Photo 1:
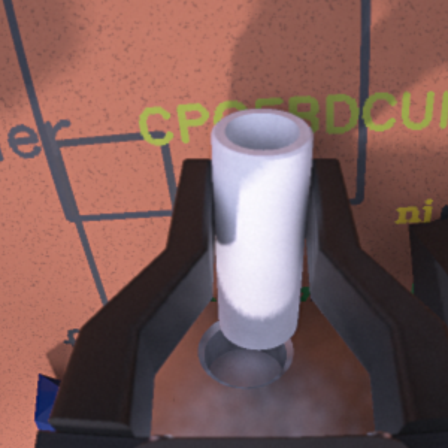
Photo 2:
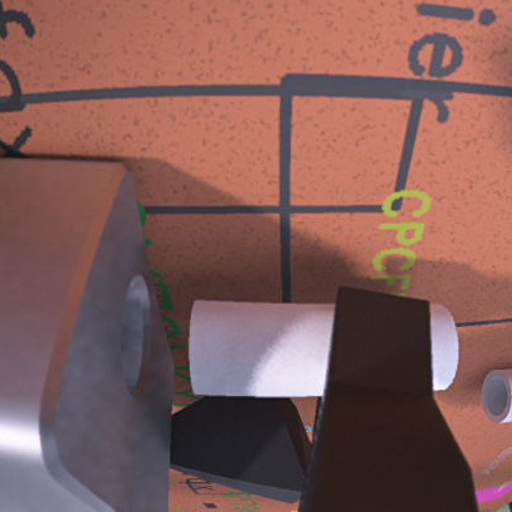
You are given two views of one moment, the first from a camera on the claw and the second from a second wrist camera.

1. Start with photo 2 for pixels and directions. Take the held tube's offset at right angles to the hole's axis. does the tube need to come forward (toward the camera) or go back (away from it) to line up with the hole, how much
forward, 3.5 mm
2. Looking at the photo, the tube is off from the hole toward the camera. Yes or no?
No
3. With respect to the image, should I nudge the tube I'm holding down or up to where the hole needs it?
up
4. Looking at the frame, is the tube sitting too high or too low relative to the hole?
Too low
